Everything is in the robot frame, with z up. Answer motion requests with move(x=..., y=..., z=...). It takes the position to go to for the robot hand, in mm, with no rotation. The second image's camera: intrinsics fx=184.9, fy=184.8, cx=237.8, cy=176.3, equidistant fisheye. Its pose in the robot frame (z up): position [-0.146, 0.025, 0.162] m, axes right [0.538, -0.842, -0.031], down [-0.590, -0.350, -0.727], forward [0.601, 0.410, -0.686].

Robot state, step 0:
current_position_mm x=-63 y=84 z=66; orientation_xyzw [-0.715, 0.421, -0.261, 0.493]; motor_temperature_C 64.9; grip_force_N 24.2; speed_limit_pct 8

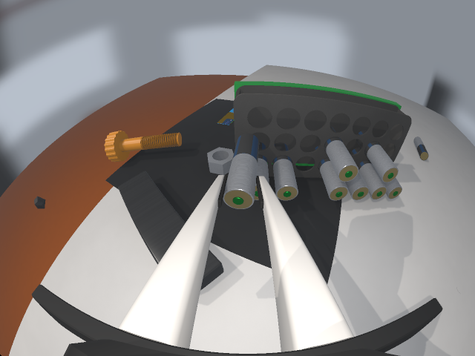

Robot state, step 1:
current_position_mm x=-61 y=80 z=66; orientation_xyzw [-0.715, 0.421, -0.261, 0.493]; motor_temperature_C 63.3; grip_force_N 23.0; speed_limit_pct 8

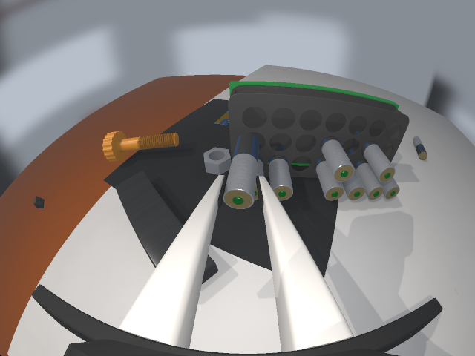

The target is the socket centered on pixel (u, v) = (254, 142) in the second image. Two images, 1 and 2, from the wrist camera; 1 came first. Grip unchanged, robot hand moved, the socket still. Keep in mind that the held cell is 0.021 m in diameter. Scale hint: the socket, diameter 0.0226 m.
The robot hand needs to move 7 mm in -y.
move(x=-61, y=73, z=66)

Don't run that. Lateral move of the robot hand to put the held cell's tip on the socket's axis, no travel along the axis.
move(x=-58, y=75, z=62)
